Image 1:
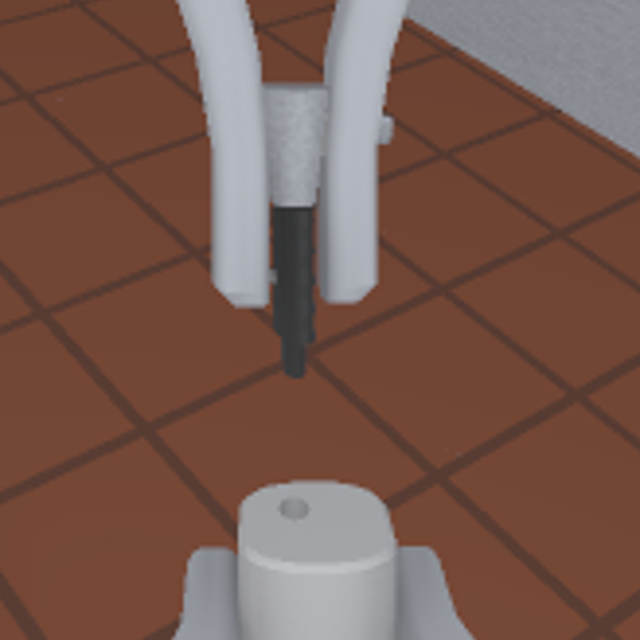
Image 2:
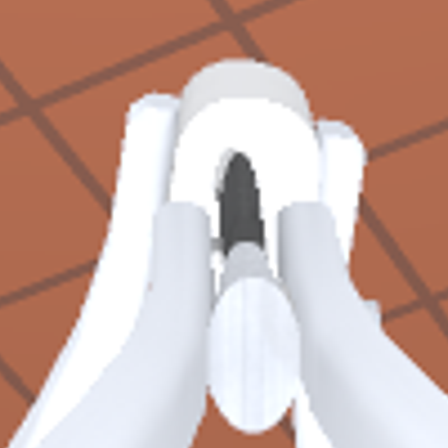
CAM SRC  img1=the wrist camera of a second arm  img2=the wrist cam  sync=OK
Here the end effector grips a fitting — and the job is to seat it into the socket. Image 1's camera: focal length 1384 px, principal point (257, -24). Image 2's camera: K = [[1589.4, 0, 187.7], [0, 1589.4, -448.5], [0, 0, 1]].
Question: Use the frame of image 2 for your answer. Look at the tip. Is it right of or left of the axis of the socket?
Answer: right

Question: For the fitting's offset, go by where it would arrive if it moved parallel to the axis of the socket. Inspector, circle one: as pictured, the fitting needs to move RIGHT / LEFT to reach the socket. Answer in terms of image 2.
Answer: Left

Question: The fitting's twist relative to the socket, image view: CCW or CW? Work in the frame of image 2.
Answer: CCW

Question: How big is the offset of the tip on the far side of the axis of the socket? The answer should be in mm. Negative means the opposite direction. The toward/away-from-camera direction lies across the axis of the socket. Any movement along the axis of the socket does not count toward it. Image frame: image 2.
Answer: -3.2

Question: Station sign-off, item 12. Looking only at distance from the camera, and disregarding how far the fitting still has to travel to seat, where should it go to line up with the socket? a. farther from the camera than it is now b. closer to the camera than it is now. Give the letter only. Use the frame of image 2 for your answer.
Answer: a
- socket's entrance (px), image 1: (294, 508)
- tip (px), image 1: (293, 371)
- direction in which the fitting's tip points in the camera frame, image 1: [0.01, 1.00, -0.01]
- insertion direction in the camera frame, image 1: [0.01, 1.00, -0.01]
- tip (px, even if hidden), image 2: (238, 200)
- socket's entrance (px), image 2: (228, 177)
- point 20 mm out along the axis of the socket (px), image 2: (234, 247)
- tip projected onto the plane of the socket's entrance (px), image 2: (233, 150)
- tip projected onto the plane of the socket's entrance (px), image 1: (294, 498)

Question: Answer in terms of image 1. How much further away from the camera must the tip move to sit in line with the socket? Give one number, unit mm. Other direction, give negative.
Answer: -3.3

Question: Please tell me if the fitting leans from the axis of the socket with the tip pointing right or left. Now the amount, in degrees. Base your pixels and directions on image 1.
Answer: 0°
